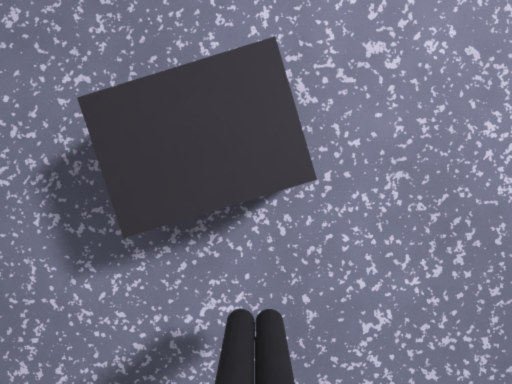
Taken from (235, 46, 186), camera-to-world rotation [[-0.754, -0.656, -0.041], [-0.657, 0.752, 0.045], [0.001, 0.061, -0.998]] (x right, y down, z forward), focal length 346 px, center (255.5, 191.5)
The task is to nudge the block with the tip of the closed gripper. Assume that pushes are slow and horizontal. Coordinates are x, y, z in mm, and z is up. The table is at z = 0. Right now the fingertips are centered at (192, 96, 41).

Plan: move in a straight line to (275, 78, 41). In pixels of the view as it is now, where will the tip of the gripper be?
(134, 166)

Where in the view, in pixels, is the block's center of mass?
(206, 143)

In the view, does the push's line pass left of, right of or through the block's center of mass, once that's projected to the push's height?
Left of it

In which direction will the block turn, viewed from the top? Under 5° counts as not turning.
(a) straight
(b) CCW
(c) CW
c
